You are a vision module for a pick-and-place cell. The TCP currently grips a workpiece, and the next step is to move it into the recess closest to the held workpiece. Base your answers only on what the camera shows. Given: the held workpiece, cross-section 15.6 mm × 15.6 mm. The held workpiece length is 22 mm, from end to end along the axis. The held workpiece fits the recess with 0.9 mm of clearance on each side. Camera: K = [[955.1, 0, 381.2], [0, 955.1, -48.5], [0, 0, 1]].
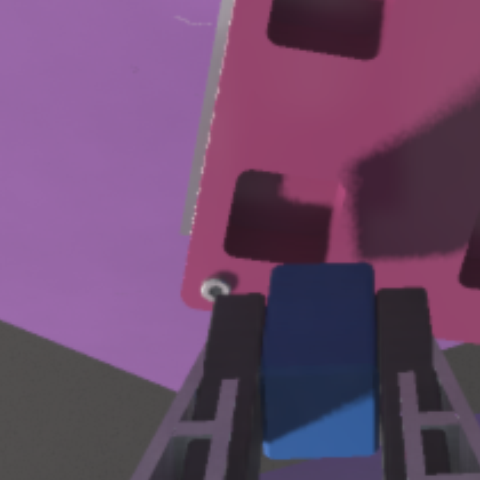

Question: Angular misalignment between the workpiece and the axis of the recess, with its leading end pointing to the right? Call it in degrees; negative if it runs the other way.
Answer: 2

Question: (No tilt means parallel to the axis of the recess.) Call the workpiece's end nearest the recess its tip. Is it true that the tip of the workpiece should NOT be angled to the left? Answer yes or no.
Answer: no

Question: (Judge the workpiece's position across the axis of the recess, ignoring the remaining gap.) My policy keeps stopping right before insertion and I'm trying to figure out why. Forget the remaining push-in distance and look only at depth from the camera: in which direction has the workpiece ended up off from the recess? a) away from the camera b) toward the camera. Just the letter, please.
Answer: a

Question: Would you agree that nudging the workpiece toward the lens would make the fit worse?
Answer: No

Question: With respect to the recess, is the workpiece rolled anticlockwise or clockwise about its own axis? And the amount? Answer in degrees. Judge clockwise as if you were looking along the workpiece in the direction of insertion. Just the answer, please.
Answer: Anticlockwise, 13 deg

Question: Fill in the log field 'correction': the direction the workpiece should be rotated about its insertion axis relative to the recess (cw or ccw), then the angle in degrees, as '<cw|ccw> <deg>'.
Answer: cw 13

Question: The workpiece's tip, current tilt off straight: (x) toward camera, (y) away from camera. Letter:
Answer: y

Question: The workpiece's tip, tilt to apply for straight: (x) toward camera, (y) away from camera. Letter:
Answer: x

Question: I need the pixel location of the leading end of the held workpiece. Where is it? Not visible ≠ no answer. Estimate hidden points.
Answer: [323, 302]

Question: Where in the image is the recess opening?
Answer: [283, 220]

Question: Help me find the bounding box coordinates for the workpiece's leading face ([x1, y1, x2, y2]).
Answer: [275, 262, 370, 340]

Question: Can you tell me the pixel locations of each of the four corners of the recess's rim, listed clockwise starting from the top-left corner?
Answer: [238, 167], [348, 183], [326, 269], [220, 255]

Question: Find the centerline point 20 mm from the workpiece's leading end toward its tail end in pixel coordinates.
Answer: [320, 404]

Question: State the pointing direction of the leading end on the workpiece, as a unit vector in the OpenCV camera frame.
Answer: [-0.04, -0.34, 0.94]

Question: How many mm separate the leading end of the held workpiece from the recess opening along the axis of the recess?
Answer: 10.0 mm

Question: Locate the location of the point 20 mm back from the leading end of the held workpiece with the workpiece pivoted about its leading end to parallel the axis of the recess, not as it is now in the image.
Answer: [325, 409]

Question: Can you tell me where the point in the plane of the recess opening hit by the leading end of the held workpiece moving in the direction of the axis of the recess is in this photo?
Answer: [322, 258]
